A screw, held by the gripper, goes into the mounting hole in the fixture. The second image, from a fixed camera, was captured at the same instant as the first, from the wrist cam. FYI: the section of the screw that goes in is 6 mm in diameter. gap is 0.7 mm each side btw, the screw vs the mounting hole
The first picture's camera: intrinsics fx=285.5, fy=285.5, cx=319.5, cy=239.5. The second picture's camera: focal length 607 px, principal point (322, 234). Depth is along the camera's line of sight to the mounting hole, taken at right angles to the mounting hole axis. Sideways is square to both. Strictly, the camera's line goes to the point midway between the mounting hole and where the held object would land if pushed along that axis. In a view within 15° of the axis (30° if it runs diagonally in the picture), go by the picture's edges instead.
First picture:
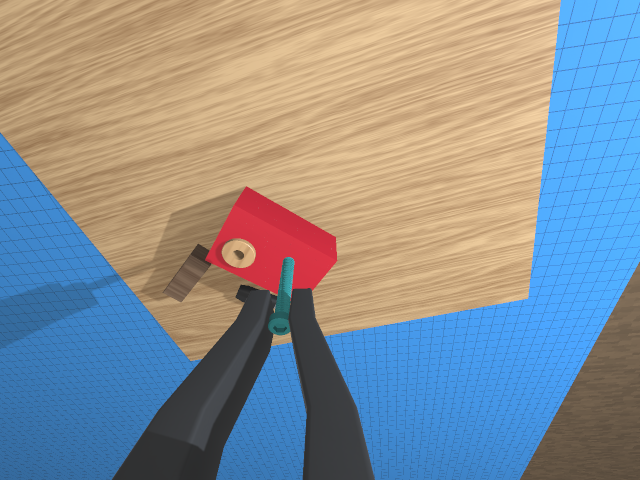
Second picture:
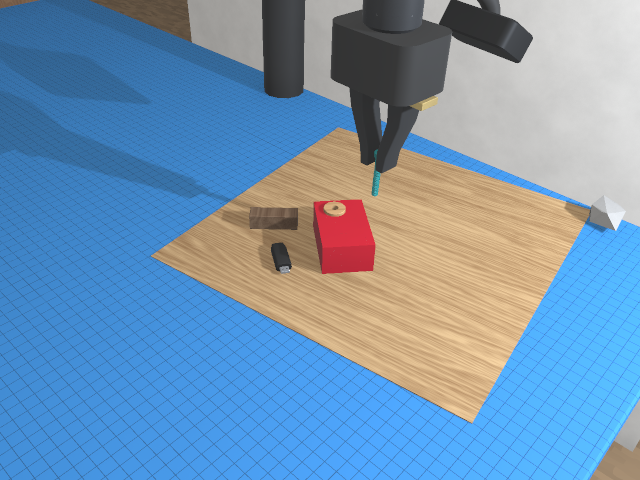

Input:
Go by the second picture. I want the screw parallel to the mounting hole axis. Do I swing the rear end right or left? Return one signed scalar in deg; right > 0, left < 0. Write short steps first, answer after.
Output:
Tip at (374, 194)
20 mm back along its center line: (376, 175)
If it were straight, that would be at (376, 175)
The difference has a component of 0.6 px right
At about 1.17 px/mm, that's 0.6 / 1.17 = 0.5 mm
Its rear end leans asin(0.5 / 20) = 1° that way, so its tip points left
Final answer: -1
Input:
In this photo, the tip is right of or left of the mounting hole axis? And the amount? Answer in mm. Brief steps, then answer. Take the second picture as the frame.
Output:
Tip at (374, 194), mounting hole at (334, 207)
Gap along the axis ≈ 26.7 mm
Pushed straight in, it lands at (372, 219)
Its miss has a component of 38.3 px right
Scale that way ≈ 1.1 px/mm
Offset = 38.3 / 1.1 = 34.8 mm
Final answer: 34.8 mm right
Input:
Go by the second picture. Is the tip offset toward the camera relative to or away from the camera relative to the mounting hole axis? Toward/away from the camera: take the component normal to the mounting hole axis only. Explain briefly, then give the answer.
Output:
The second picture: tip at (374, 194), mounting hole at (334, 207)
The first picture: tip at (288, 261), mounting hole at (238, 255)
Let g be the gap along the axis, d the offset away from the second picture's camera, and s the offset to the right in the second picture
s ≈ 35.0 mm
In the second picture it looks 12.9 mm out along the axis: 0.82 g + 0.57 d - 0.02 s = 12.9
In the first picture it looks 23.9 mm across the axis (right is positive): -0.96 d + 0.28 s = 23.9
Solving: g = 26.8 mm, d = -14.7 mm
Final answer: toward
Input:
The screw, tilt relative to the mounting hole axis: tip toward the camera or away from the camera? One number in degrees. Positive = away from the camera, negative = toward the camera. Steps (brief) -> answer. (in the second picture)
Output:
If it were straight, the screw would be seen about 57° from end-on
It's seen about 56° from end-on
Its rear end leans 57 - 56 = 1° toward the camera, so its tip points away from the camera
Final answer: +1
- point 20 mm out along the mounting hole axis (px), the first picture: (228, 275)
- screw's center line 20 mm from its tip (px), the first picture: (285, 287)
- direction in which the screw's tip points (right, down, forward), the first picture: [-0.02, -0.52, 0.85]
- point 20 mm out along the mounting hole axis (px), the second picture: (335, 189)
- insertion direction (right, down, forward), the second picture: [-0.02, 0.80, 0.60]
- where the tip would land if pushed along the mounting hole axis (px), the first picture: (293, 234)
